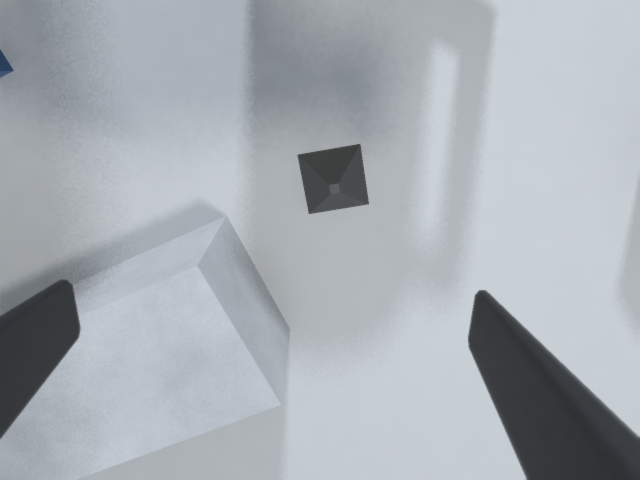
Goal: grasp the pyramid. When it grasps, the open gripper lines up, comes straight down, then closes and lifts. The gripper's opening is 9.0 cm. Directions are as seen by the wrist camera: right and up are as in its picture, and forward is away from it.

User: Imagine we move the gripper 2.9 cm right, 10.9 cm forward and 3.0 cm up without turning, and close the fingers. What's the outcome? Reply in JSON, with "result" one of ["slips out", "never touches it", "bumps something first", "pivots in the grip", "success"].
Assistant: {"result": "slips out"}

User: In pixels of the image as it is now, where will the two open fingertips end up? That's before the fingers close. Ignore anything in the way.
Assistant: (262, 208) and (459, 213)

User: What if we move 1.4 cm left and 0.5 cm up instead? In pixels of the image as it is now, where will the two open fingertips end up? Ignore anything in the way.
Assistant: (16, 283) and (410, 293)

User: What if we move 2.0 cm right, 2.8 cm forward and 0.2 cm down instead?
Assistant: (194, 300) and (509, 308)

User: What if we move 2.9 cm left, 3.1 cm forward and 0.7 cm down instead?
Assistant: (33, 317) and (340, 325)

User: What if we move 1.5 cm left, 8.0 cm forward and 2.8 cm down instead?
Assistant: (142, 349) and (369, 355)
